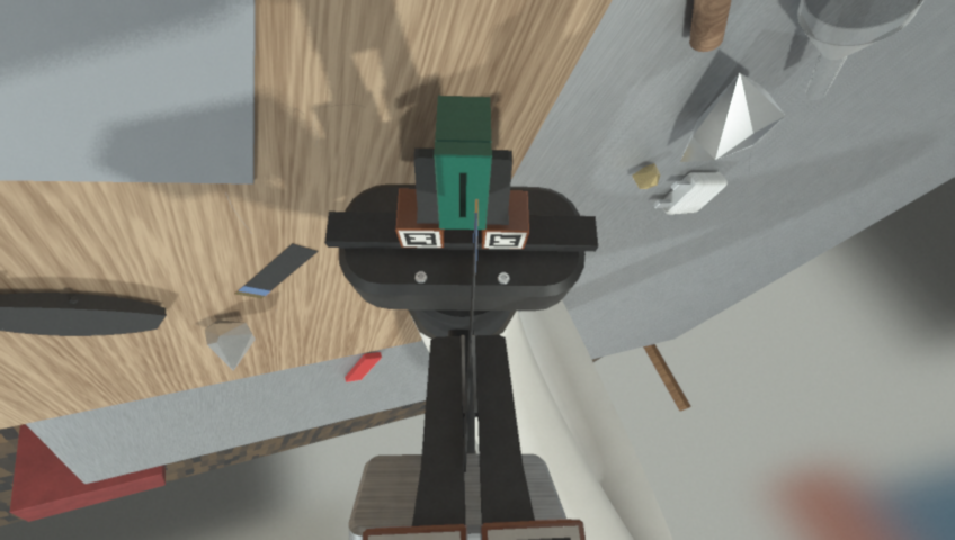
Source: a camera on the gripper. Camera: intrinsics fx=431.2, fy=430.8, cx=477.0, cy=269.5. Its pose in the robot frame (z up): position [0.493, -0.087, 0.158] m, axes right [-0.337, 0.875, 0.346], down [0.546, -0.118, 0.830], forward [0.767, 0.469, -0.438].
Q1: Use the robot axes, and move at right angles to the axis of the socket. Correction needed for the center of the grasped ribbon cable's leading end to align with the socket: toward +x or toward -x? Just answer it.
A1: +x
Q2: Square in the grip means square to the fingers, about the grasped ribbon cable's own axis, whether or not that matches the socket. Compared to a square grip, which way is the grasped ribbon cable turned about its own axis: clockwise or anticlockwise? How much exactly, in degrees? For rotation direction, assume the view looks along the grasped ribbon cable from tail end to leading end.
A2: 0°
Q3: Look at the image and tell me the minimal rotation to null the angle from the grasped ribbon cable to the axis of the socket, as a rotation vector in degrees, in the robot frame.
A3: [-2, -1, 0]
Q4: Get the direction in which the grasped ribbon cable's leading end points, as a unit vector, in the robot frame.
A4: [-0.10, 0.37, -0.92]
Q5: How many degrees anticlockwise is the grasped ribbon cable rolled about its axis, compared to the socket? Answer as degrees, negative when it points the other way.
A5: 1
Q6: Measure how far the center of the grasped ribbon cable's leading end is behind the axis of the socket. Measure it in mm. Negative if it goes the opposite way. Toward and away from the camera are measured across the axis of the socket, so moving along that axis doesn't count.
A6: -6.6
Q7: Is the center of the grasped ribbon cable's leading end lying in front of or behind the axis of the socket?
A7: in front
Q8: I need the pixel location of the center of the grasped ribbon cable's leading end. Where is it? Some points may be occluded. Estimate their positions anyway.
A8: (476, 221)
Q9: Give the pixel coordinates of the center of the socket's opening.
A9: (462, 197)
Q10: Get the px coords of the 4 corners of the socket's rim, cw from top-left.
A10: (459, 173), (466, 173), (465, 217), (459, 217)
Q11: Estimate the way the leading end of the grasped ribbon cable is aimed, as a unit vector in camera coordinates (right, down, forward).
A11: [0.04, -0.86, 0.50]
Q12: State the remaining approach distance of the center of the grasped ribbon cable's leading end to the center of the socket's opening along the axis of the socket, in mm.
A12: 13.5 mm
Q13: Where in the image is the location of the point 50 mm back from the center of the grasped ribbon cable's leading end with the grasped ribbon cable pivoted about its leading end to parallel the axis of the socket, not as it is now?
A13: (477, 423)
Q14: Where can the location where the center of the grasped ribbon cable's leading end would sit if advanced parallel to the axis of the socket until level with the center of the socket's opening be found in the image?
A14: (476, 181)
